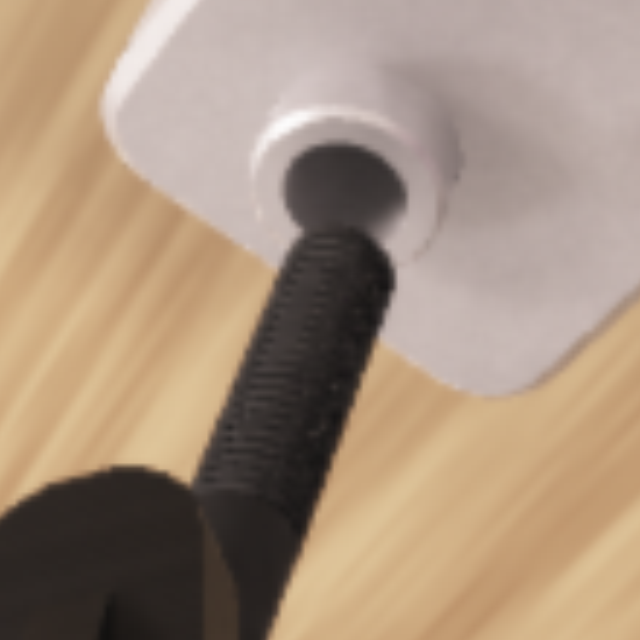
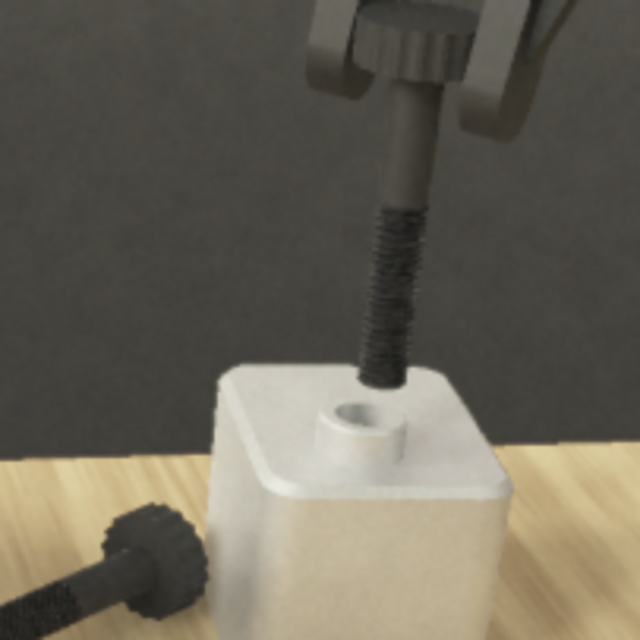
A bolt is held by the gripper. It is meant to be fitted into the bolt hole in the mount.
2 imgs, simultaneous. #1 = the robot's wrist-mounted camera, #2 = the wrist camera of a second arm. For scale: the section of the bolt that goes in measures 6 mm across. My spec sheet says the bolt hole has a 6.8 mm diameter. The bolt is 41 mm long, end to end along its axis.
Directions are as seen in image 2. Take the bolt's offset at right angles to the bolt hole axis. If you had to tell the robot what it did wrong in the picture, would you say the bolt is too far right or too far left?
I'd say it's too far right.

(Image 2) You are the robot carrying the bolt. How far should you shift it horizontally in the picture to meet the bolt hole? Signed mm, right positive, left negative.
-1.5 mm

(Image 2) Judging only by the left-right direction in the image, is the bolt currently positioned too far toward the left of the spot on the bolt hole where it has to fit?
No
